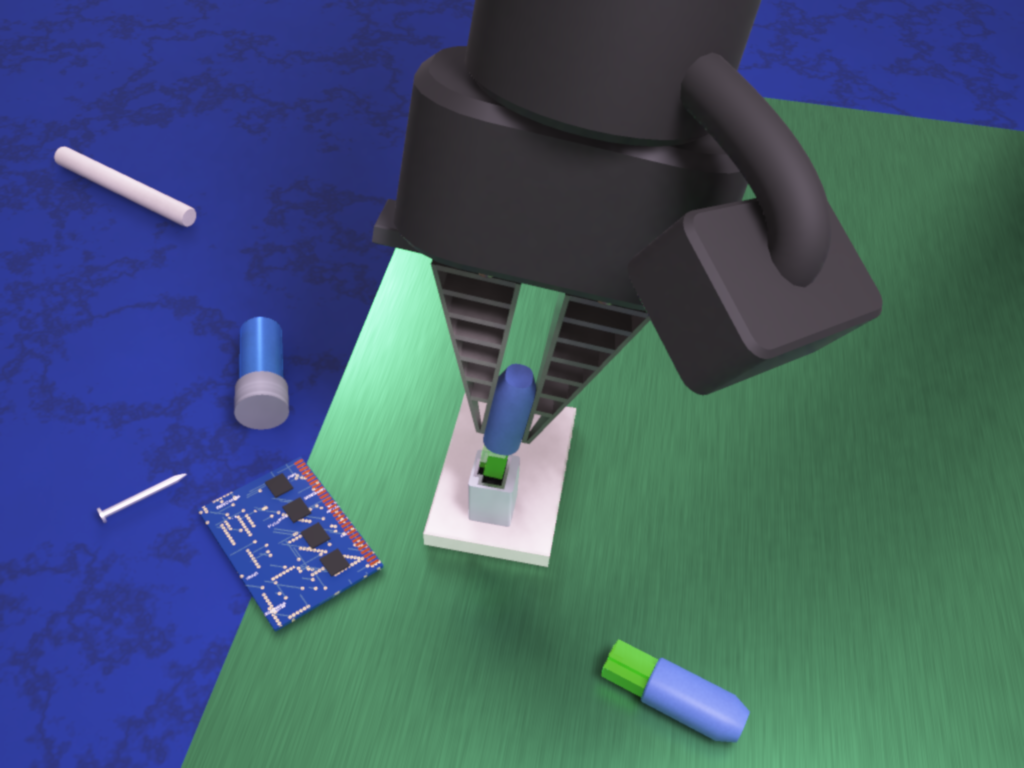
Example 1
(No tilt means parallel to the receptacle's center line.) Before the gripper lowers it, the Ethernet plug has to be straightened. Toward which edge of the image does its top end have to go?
Left
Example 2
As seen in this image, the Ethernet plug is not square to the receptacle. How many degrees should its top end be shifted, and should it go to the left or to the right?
8 degrees, to the left
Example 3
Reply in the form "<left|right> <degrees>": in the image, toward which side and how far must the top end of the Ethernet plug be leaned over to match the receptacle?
left 8
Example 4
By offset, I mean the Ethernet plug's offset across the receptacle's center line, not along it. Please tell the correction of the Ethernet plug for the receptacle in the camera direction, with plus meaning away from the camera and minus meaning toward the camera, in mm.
-0.9 mm
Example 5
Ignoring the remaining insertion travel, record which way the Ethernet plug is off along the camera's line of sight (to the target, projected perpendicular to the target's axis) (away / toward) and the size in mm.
Away, 0.9 mm
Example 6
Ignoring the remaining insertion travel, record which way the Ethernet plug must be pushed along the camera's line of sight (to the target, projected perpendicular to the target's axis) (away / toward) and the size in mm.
Toward, 0.9 mm
